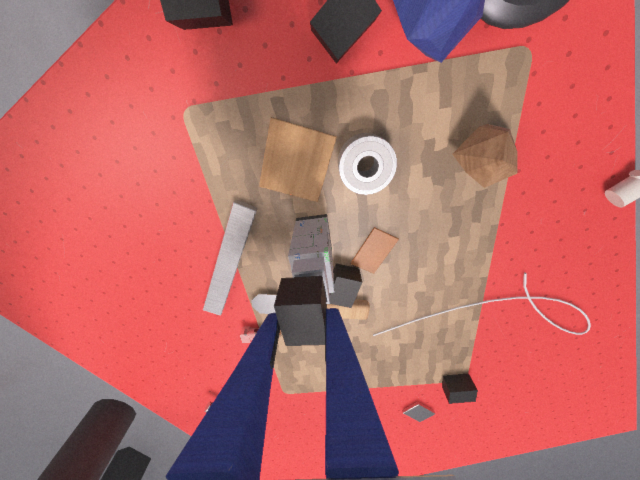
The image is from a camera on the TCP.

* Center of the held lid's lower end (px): (305, 296)
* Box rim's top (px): (311, 288)
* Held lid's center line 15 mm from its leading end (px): (303, 315)
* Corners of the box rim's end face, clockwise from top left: (291, 272), (323, 269), (329, 303), (299, 306)
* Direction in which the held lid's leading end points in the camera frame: [0.06, -0.53, 0.84]
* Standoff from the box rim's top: 10.6 mm
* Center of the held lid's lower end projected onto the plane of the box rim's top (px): (306, 286)
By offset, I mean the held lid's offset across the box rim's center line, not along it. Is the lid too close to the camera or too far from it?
Too close
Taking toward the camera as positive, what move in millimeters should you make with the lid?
-1.9 mm
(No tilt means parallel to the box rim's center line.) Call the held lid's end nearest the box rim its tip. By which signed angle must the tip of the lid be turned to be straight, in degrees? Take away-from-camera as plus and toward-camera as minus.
+3°
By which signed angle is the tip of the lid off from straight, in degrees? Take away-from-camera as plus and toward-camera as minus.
-3°
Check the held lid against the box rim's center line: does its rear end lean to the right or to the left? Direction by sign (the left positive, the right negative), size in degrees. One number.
2
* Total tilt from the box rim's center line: 4°
